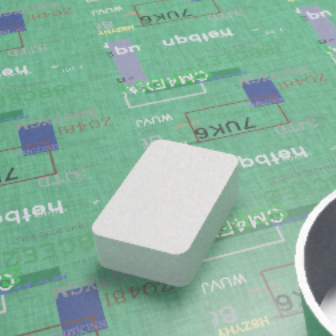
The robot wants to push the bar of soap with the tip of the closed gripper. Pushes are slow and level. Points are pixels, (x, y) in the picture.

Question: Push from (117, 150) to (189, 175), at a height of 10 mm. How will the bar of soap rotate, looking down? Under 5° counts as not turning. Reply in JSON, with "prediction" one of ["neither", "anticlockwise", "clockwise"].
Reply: {"prediction": "clockwise"}

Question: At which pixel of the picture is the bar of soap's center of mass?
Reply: (170, 209)
